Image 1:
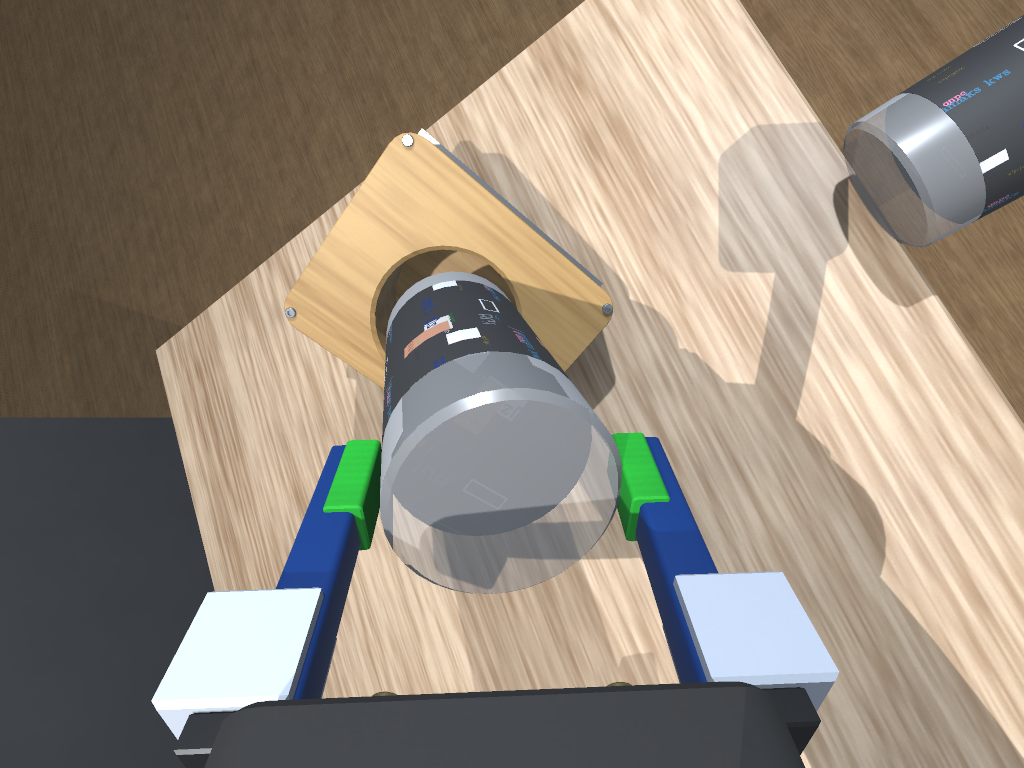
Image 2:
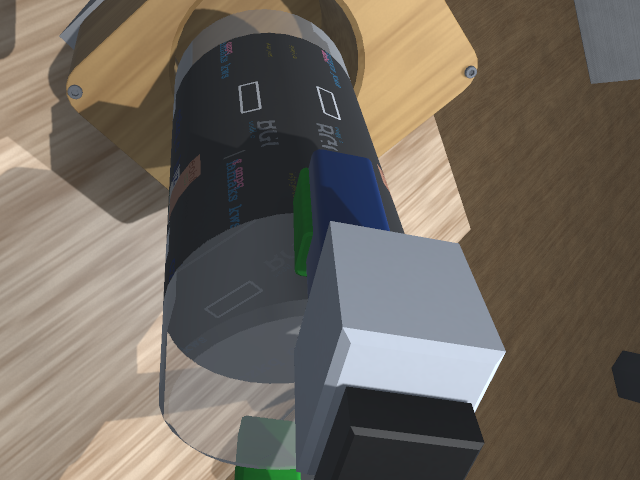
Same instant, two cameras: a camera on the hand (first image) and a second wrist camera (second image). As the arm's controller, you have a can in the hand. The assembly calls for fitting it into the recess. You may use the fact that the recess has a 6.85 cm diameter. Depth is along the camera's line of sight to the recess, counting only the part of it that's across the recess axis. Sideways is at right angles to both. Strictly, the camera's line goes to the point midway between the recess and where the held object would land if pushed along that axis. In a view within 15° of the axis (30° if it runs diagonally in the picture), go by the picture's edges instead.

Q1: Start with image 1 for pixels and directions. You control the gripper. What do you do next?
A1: Tilt the can's rear end 10.1° to the left, pivoting on its leading end. Shift the can 4.9 mm to the left. Then guide it straight in.

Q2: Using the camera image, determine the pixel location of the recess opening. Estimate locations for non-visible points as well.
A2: (447, 323)

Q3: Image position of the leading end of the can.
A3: (454, 336)

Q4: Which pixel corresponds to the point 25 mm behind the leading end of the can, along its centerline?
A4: (460, 355)

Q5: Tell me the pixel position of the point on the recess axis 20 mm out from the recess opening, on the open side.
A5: (443, 335)

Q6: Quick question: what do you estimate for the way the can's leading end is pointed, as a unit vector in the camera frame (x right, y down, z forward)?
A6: [-0.20, -0.40, 0.89]

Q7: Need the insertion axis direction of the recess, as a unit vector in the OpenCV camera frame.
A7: [-0.04, -0.35, 0.93]

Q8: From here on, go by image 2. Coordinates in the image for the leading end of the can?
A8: (262, 90)

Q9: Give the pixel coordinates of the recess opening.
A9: (270, 72)

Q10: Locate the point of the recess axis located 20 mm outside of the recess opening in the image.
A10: (280, 93)

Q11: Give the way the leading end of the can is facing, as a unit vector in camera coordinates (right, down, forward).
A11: [-0.13, -0.68, 0.72]

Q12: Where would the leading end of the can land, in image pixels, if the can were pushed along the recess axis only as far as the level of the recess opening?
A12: (258, 81)

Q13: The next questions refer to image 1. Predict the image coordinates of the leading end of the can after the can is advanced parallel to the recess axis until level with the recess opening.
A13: (455, 331)

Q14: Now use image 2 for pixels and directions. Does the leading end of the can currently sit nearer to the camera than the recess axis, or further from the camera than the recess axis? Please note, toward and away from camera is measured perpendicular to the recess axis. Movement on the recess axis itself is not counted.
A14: Further
